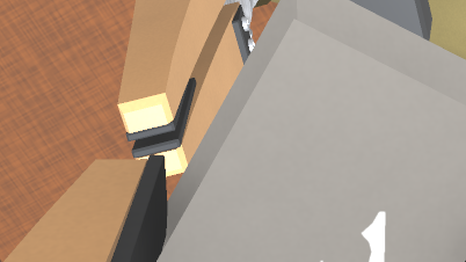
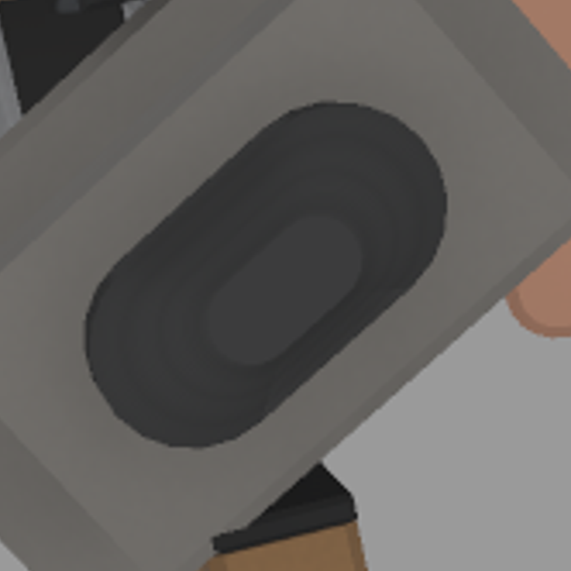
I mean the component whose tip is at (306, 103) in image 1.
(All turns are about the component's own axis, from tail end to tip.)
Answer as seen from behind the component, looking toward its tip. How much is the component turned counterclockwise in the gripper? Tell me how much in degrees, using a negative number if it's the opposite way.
-29
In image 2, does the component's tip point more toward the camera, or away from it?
Toward
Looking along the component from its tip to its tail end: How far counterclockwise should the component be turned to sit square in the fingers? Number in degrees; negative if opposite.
-29
